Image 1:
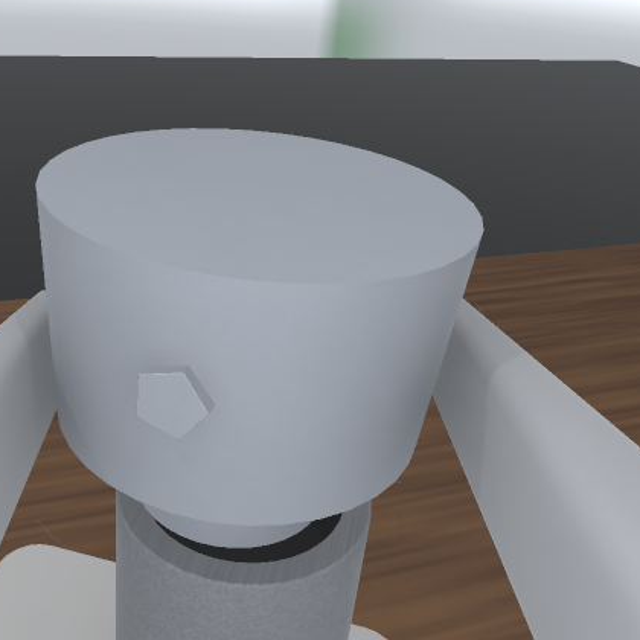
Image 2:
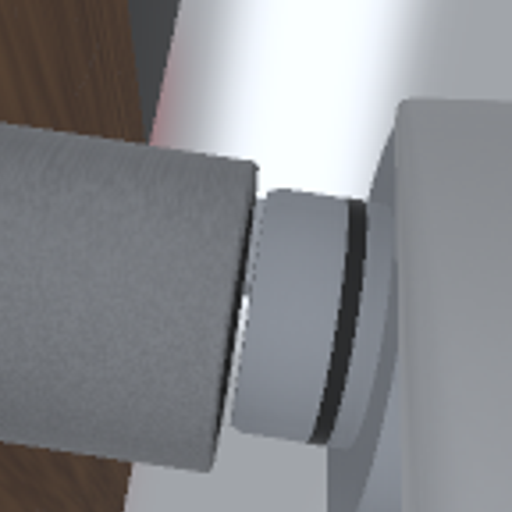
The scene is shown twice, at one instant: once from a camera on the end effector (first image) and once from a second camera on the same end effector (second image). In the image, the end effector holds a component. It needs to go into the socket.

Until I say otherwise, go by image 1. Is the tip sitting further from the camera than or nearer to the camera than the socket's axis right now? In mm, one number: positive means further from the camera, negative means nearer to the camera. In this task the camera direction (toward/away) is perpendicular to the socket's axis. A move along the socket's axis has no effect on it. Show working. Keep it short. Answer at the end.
Image 1: tip at [230, 478], socket at [244, 486]
Image 2: tip at [248, 308], socket at [235, 318]
Let g be the gap along the axis, d the offset away from image 1's camera, and s the offset to the right in image 1
s ≈ -2.3 mm
In image 1 it looks 1.0 mm out along the axis: 0.76 g + 0.65 d + 0.01 s = 1.0
In image 2 it looks 1.5 mm out along the axis: 1.0 g + 0.02 d + 0.02 s = 1.5
Solving: g = 1.6 mm, d = -0.2 mm
Final answer: -0.2
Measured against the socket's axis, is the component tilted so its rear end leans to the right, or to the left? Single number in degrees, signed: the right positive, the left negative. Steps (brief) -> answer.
Tip at [230, 478]
30 mm back along its center line: [248, 312]
If it were straight, that would be at [244, 313]
The difference has a component of 4.0 px to the right
At about 7.0 px/mm, that's 4.0 / 7.0 = 0.6 mm
Its rear end leans asin(0.6 / 30) = 1° that way, so its tip points to the left
Final answer: 1
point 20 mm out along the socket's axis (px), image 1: [254, 382]
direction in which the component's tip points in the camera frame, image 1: [-0.09, 0.90, 0.43]
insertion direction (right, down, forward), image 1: [-0.07, 0.90, 0.44]
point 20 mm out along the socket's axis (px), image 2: [387, 342]
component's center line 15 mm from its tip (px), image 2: [363, 326]
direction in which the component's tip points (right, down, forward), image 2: [-0.99, -0.16, -0.01]
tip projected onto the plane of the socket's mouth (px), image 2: [236, 306]
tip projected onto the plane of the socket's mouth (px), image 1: [229, 486]
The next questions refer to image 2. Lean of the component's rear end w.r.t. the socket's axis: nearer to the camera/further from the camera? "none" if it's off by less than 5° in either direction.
none
